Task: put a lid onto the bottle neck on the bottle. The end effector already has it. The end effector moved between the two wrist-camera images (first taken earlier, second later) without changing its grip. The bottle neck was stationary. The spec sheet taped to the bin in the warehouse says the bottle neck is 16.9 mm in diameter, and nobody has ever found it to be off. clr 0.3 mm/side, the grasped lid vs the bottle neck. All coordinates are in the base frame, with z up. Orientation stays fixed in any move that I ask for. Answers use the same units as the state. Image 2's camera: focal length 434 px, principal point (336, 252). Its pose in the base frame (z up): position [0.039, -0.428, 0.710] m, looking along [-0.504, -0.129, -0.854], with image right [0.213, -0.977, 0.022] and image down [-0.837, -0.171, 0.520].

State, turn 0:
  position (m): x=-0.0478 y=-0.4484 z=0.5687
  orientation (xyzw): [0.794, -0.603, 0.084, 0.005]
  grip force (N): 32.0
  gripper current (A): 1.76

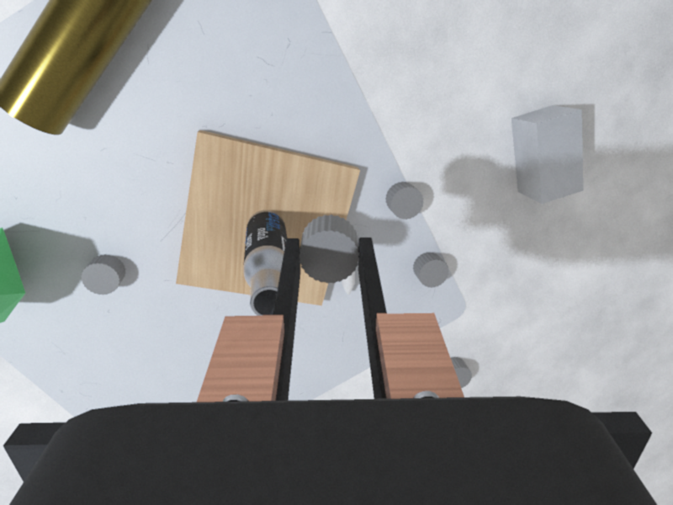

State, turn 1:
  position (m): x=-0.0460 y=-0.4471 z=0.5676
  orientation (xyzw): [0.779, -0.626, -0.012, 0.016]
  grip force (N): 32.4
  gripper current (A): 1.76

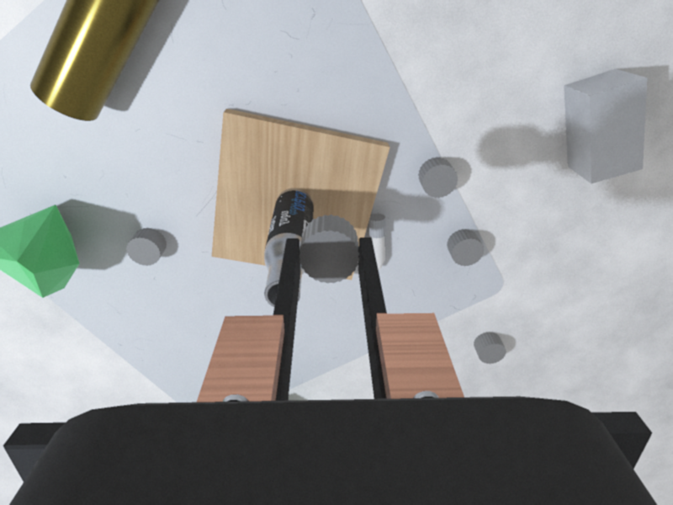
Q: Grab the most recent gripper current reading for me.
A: 1.76 A
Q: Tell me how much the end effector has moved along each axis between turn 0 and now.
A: x=0.0018 y=0.0013 z=-0.0011
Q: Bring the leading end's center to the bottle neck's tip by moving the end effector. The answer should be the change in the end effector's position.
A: x=-0.0401 y=0.0142 z=-0.0122
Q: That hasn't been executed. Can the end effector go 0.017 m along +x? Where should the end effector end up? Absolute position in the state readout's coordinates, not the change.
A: x=-0.0290 y=-0.4471 z=0.5676
